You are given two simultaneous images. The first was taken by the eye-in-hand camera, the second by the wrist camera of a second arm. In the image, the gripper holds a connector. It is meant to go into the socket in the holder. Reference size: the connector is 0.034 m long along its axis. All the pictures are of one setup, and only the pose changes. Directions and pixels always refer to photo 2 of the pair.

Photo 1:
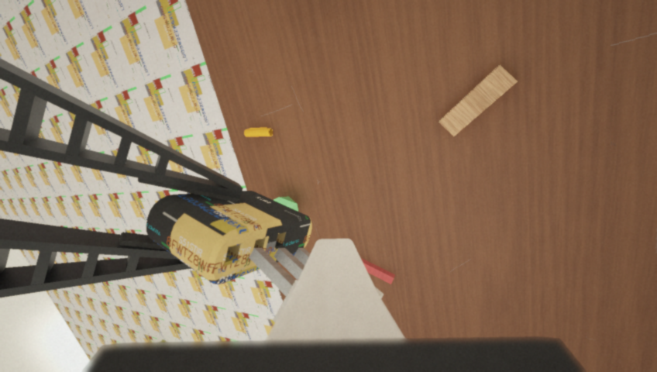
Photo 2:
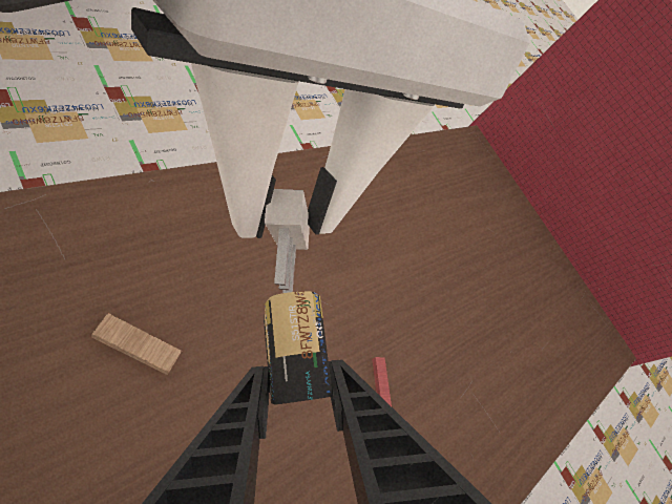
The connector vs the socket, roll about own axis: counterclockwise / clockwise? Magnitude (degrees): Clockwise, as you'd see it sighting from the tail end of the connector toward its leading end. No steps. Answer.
11 degrees clockwise
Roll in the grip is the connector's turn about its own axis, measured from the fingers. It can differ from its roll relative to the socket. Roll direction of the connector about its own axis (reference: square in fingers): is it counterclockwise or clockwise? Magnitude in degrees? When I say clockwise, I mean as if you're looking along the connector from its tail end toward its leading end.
33 degrees clockwise
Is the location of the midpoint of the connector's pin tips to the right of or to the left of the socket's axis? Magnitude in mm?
0.3 mm left
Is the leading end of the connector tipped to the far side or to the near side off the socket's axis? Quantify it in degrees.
5 degrees to the far side
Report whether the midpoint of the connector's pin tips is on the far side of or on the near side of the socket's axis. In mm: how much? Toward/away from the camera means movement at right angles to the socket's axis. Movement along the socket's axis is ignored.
3.0 mm to the far side
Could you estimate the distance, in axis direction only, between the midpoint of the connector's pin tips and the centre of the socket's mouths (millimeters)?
6.5

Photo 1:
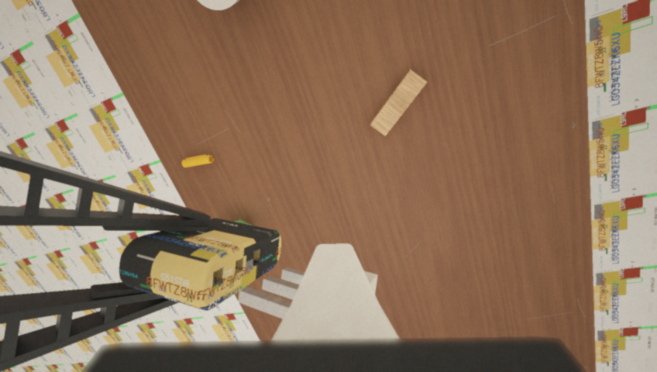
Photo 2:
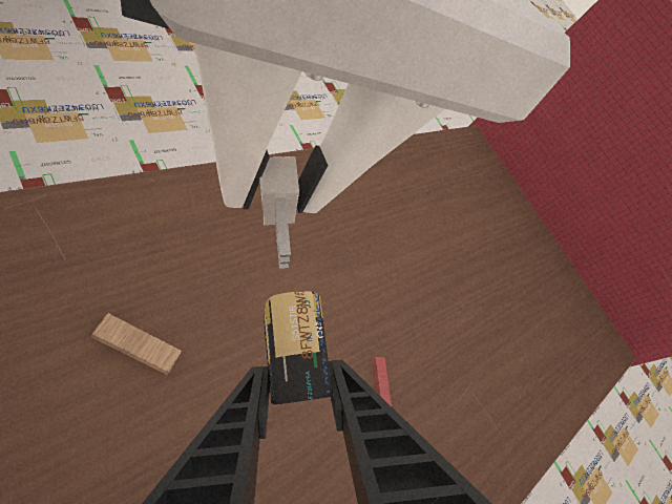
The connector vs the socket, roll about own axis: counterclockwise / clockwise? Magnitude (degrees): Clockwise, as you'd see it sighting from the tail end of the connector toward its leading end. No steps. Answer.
3 degrees clockwise
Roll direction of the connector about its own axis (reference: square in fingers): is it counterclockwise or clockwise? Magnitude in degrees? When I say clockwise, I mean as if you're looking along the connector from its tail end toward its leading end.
23 degrees clockwise
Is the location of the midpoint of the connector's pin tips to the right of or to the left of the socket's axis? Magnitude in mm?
1.0 mm right
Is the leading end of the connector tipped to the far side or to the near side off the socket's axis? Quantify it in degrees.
5 degrees to the far side
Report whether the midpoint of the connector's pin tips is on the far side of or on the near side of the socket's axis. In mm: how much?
6.0 mm to the near side
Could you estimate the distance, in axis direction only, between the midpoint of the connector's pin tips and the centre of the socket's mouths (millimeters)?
14.4

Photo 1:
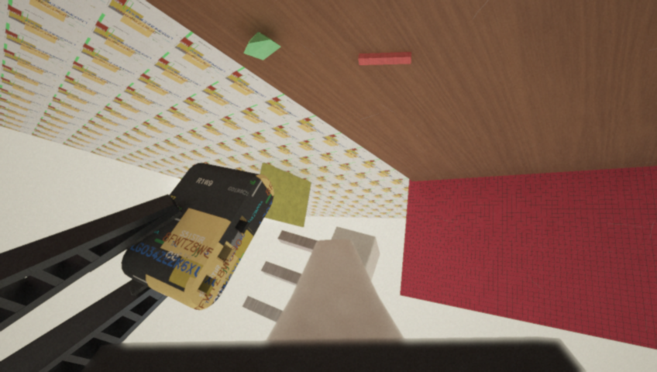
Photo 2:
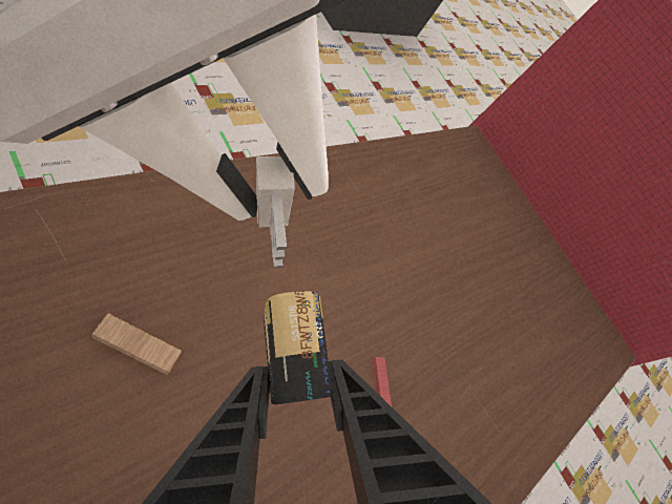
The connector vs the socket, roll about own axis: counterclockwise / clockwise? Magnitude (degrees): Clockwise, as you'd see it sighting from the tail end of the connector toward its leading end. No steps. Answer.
0 degrees
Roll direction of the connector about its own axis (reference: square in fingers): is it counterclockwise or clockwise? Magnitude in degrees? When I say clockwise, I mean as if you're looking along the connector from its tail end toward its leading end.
32 degrees counterclockwise
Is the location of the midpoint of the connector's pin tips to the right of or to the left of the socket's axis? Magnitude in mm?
0.7 mm left
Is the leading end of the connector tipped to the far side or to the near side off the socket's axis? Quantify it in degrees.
0 degrees
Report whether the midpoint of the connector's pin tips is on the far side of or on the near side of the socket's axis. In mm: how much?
0.3 mm to the near side
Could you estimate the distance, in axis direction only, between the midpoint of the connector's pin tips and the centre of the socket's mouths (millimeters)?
18.2

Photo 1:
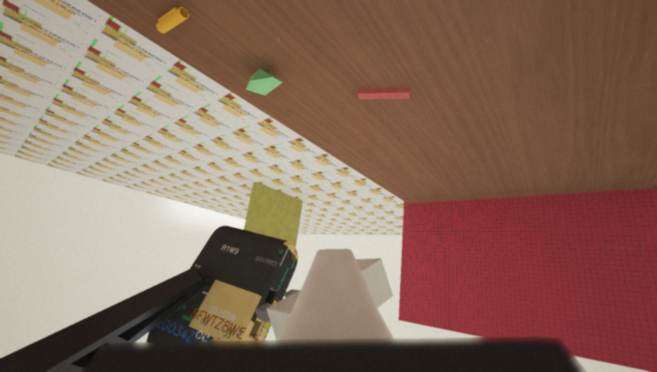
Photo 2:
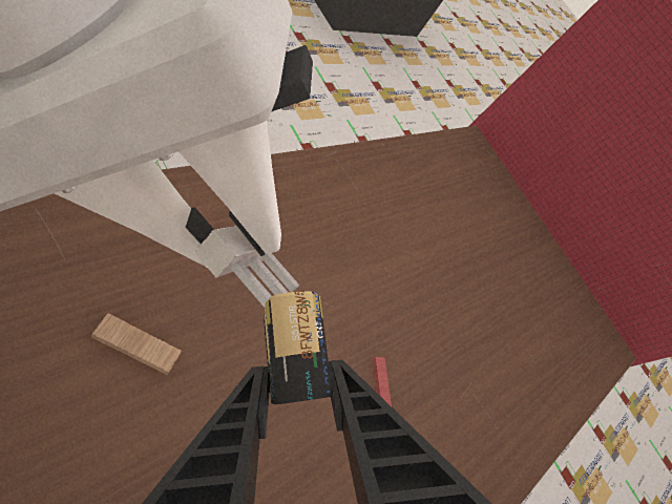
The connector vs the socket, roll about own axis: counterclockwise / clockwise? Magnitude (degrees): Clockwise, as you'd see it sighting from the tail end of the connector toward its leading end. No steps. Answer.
40 degrees clockwise
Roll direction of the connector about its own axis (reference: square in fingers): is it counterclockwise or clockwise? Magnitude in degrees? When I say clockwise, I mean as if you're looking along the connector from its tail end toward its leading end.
6 degrees clockwise
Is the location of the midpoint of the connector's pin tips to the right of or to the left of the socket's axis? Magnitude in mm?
0.8 mm left
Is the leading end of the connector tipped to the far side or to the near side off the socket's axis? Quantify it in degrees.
5 degrees to the far side
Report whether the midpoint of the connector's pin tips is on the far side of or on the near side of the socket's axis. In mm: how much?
14.2 mm to the far side
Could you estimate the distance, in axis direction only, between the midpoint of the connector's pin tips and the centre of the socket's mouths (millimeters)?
6.5

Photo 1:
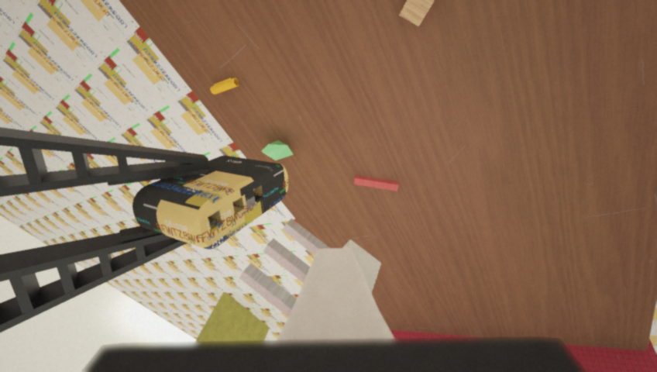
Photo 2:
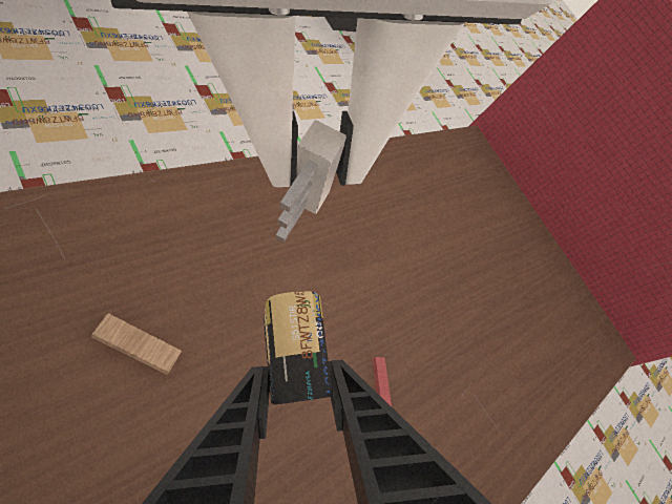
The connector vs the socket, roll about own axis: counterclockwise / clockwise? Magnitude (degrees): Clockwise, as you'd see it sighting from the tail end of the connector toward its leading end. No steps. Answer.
0 degrees
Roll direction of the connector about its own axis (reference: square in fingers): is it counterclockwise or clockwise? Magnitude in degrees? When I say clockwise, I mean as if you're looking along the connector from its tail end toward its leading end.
2 degrees counterclockwise
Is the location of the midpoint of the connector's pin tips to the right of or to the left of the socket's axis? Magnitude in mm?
1.5 mm right
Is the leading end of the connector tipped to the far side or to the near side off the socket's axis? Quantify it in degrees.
10 degrees to the near side
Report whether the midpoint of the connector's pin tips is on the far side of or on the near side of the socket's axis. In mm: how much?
16.1 mm to the near side
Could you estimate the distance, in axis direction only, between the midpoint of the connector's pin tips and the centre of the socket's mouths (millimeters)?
25.9
